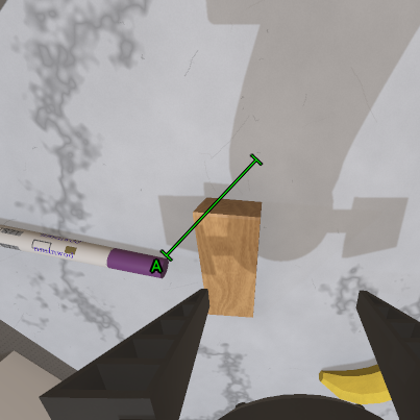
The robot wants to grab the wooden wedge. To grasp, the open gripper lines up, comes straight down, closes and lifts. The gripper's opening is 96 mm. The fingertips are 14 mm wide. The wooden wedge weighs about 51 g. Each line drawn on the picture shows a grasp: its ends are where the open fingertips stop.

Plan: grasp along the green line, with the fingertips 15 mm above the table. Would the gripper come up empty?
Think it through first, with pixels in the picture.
Open fingertips: (166, 255) and (256, 159)
Way in: clear.
The fingers overlap it by 21 mm from their tips.
They meet a corner or a slope.
That's too steep for friction to hold.
Answer: Yes
